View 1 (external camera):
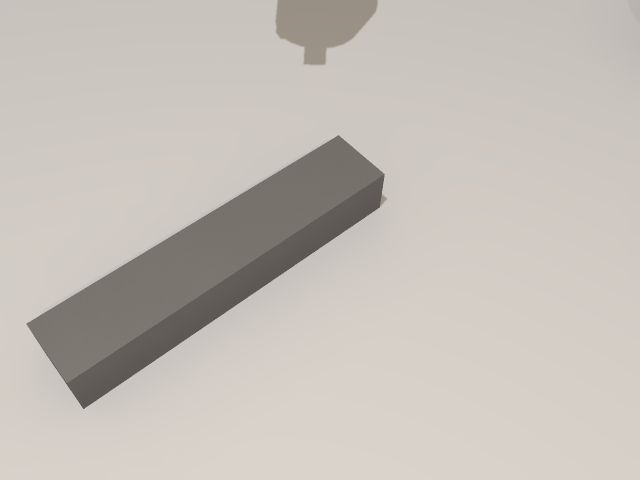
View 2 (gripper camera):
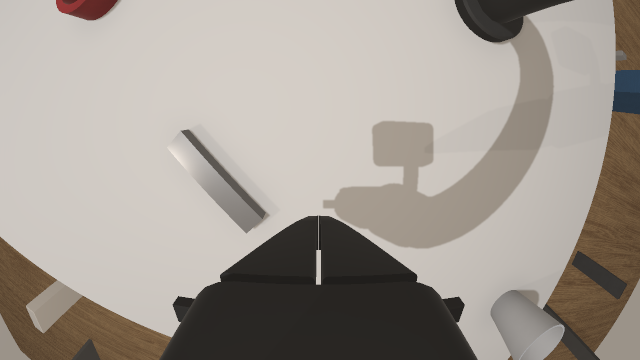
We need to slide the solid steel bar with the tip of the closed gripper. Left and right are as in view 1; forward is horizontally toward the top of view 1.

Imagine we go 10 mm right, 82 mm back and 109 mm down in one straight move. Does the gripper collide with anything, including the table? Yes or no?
Yes
